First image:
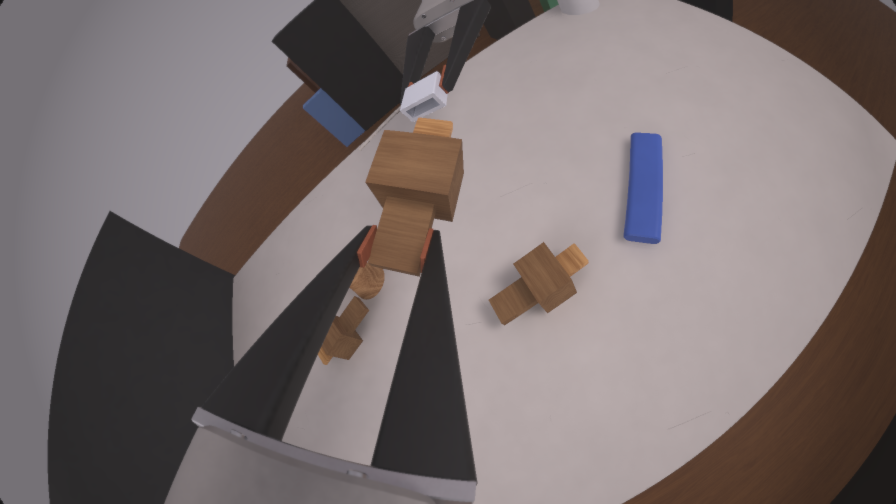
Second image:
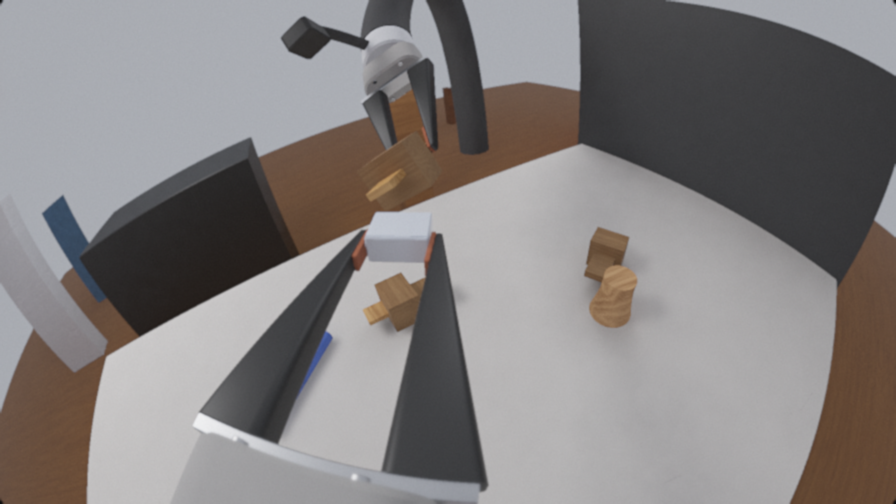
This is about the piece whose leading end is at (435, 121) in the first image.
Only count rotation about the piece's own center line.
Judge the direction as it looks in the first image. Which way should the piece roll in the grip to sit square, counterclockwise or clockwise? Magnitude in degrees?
clockwise, 0.3°
